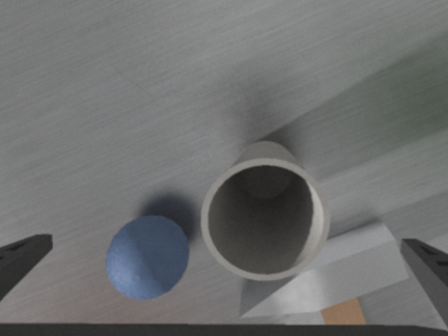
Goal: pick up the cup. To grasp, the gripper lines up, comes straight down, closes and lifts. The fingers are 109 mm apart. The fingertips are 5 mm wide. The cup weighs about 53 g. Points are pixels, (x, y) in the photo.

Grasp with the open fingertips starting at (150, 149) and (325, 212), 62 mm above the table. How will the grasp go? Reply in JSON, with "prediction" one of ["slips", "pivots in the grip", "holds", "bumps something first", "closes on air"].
{"prediction": "holds"}
